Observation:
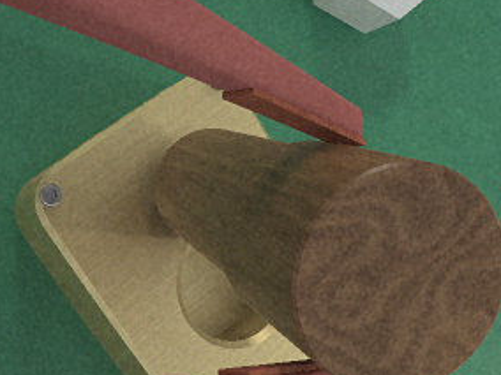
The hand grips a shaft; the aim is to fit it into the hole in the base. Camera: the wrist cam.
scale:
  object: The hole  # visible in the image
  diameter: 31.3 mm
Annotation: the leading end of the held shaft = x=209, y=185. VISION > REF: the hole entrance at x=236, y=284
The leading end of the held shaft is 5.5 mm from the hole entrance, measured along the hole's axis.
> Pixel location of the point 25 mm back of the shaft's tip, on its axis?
x=235, y=197

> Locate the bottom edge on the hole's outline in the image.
x=244, y=340

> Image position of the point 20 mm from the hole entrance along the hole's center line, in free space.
x=271, y=283

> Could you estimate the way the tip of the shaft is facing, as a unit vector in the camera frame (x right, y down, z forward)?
[-0.43, -0.28, 0.86]

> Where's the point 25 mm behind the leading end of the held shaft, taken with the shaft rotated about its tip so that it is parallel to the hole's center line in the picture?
x=253, y=173

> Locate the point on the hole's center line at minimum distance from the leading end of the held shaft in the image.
x=245, y=284

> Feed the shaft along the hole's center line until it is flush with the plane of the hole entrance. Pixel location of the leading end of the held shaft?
x=201, y=187

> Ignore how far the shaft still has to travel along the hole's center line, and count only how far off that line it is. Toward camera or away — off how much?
7 mm toward the camera.

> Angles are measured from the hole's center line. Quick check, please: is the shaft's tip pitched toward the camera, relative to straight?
No

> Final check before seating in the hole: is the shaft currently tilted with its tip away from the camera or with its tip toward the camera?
It is tilted with its tip 12° away from the camera.

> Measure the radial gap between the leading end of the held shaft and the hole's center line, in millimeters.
28
